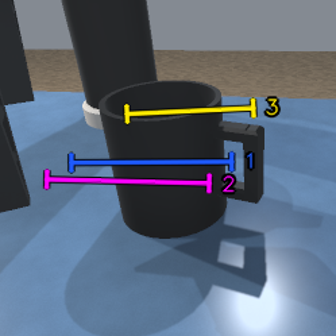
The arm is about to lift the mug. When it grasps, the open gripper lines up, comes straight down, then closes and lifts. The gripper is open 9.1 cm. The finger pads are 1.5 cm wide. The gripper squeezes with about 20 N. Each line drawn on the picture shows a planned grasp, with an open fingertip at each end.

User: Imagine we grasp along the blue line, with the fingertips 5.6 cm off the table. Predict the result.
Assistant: It slips out as the fingers close.
